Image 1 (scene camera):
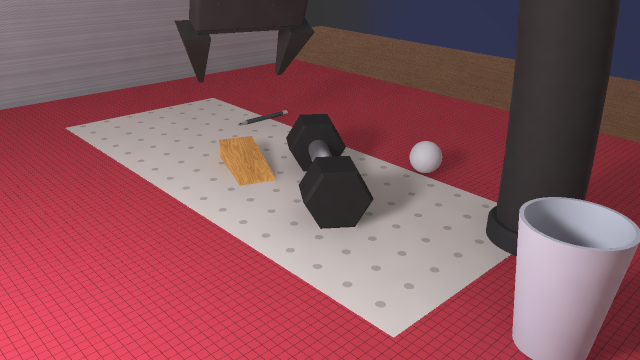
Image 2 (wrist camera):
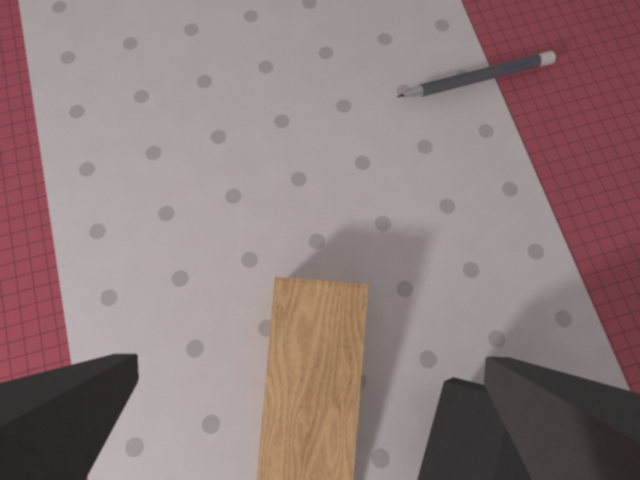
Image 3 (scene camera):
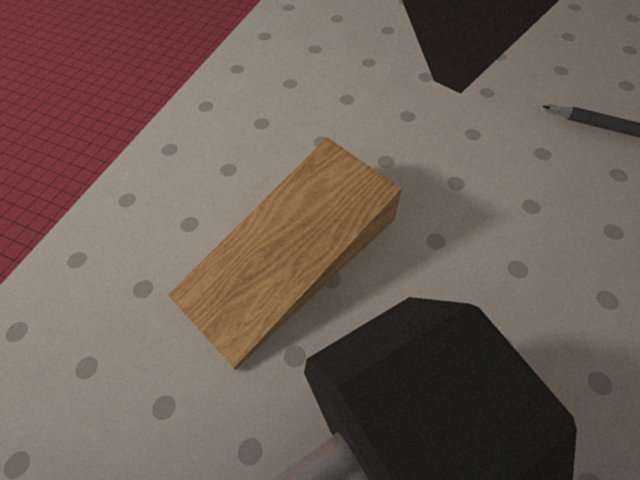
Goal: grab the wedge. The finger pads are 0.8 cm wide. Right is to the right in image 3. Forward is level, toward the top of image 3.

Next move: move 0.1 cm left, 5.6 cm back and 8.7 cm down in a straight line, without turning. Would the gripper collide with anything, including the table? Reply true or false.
true
